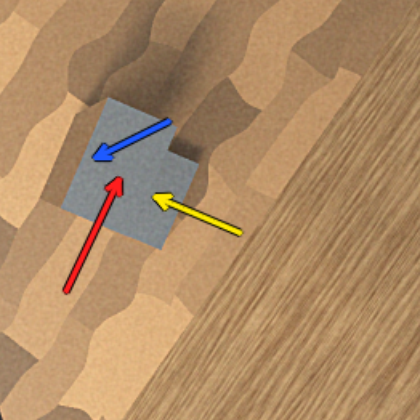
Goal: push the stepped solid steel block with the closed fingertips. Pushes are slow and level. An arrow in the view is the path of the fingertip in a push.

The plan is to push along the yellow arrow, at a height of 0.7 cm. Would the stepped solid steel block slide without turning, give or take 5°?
Yes.
